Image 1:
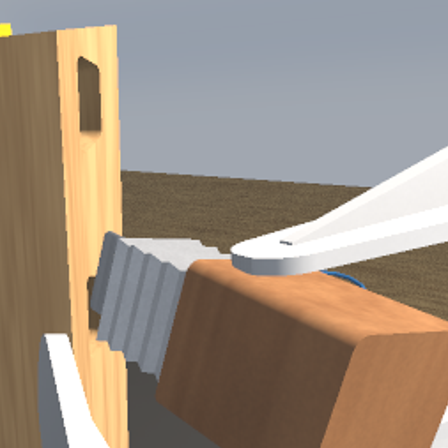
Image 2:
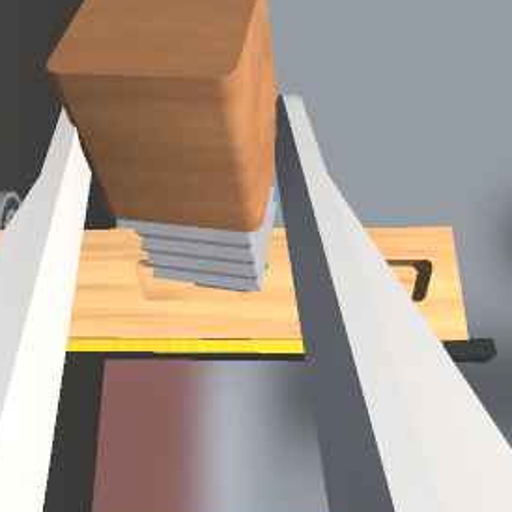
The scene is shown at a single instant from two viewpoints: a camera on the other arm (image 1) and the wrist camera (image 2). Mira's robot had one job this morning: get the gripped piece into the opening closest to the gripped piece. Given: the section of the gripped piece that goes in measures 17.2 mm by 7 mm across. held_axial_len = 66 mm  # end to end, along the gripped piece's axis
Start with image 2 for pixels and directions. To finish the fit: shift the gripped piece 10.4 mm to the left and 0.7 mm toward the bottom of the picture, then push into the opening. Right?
Not yet. Tilt the gripped piece's tail end 6 degrees to the right and 26 degrees toward the bottom of the picture, pivoting on its tip. Turn it 10 degrees anticlockwise, as seen from its tail end. Then make that move, and push it straight in.
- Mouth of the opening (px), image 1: (98, 313)
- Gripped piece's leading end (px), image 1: (110, 269)
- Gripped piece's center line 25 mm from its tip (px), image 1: (189, 312)
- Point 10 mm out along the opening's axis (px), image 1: (140, 319)
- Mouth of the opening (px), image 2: (176, 280)
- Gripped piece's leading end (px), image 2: (225, 274)
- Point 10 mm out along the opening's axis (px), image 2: (172, 275)
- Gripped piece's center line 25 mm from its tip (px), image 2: (206, 199)
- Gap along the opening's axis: 3.6 mm
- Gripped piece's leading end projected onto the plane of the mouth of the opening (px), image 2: (225, 276)
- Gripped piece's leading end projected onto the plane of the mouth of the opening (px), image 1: (94, 268)
